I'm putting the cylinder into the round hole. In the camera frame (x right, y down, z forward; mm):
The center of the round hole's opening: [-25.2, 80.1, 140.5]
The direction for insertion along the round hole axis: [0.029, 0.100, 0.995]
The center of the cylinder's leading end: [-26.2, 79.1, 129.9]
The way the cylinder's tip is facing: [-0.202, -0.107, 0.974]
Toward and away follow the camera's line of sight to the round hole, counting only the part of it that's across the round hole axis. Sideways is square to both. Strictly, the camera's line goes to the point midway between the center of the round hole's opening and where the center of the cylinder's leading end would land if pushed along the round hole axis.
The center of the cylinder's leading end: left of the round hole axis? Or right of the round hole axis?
left
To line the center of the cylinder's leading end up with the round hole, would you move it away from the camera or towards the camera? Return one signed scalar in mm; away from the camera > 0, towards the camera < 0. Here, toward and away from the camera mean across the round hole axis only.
-0.3
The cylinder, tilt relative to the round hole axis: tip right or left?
left
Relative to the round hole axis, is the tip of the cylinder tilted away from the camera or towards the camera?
towards
